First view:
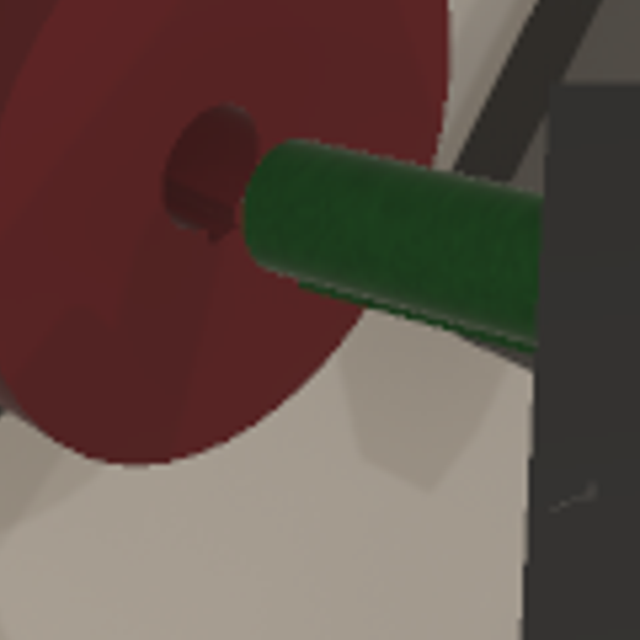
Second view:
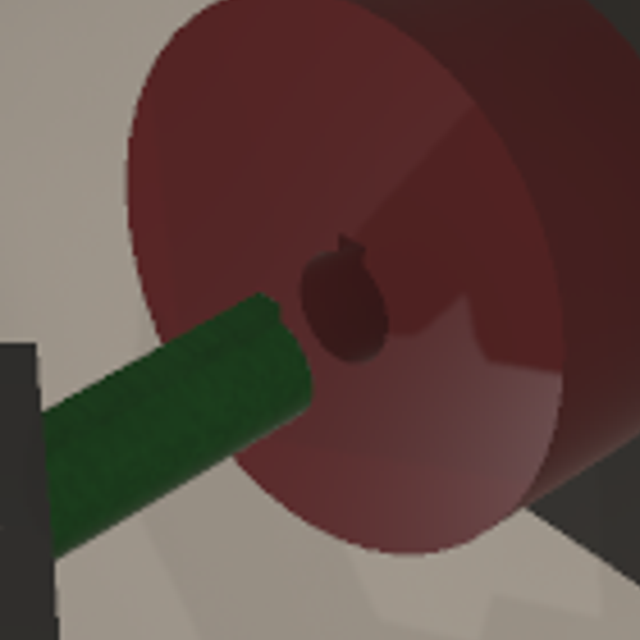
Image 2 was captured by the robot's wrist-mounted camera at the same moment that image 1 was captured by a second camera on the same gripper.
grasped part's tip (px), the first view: [285, 204]
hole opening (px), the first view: [211, 167]
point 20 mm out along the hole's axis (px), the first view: [456, 284]
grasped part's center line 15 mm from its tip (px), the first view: [483, 254]
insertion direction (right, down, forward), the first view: [-0.81, -0.37, 0.45]
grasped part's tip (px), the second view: [276, 359]
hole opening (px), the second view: [343, 307]
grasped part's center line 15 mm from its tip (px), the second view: [98, 461]
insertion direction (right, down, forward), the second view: [0.81, -0.39, 0.44]
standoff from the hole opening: 7.5 mm
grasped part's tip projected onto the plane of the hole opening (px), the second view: [350, 324]
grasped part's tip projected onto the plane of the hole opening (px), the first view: [199, 163]

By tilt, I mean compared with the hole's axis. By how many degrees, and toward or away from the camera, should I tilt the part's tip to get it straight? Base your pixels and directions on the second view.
8.7 degrees, away from the camera.

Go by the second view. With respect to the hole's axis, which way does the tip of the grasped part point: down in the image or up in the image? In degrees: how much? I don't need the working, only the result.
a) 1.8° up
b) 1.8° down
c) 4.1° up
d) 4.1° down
c

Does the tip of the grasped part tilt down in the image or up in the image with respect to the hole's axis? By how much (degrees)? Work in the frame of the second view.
up, 4.1°
